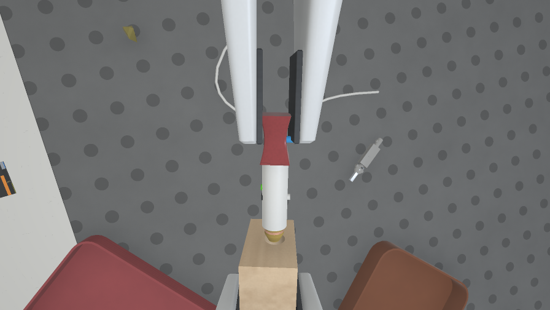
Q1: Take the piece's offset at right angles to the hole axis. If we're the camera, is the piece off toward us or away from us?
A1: toward us
